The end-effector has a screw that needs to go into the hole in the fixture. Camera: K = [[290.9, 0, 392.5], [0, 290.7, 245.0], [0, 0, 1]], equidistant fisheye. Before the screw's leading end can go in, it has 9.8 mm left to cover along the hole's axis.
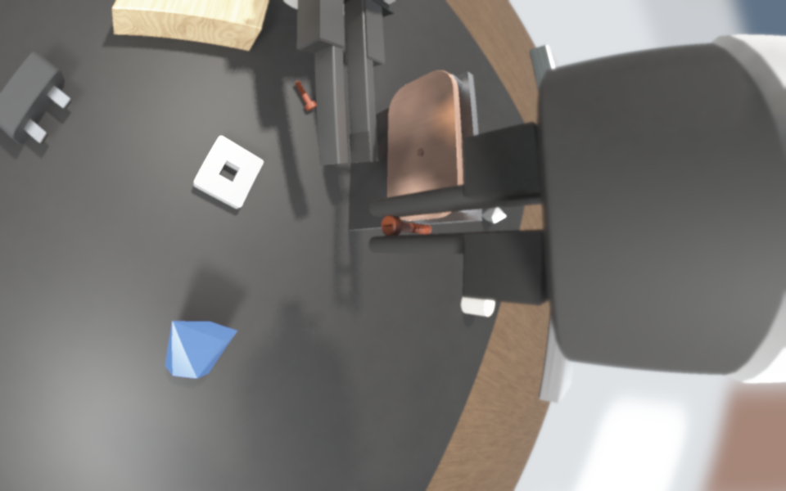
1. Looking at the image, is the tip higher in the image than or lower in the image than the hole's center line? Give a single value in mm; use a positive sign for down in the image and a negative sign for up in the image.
32.8

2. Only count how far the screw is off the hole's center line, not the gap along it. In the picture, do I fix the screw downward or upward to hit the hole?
Fix it upward in the picture.

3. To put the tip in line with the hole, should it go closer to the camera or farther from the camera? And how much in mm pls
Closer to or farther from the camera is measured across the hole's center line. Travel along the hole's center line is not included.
farther, 25.0 mm

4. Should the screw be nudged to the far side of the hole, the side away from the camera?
Yes
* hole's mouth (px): (420, 152)
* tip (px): (427, 229)
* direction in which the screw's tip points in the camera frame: [0.73, 0.02, 0.68]
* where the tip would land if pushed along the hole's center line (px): (442, 230)
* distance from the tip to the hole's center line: 41.3 mm
